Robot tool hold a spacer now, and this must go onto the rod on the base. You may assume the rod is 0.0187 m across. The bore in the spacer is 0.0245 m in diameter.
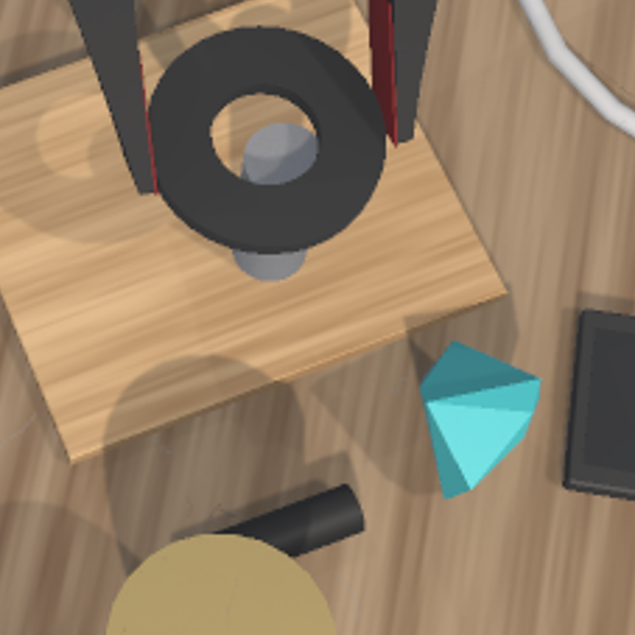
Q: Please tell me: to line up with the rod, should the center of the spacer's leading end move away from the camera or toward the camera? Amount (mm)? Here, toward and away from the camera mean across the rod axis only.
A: 1 mm toward

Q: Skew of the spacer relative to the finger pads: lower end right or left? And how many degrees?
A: Can't tell exactly from this view: somewhere between 7° left and 24° right. A closer look or another angle would help.

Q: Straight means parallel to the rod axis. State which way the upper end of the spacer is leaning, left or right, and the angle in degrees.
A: Right, 4 degrees

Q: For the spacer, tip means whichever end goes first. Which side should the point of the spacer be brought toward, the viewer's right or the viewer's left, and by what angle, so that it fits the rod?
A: The viewer's right, 4°

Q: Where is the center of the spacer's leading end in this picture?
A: [263, 143]

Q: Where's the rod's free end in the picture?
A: [284, 159]

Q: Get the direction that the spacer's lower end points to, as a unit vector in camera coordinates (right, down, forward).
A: [-0.05, 0.33, 0.94]

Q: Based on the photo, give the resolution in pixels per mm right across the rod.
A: 4.4

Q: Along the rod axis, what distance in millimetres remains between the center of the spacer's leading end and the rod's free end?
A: 5 mm

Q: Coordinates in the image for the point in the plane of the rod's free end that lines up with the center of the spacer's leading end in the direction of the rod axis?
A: [261, 152]

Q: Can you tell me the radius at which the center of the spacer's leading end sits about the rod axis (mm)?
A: 5
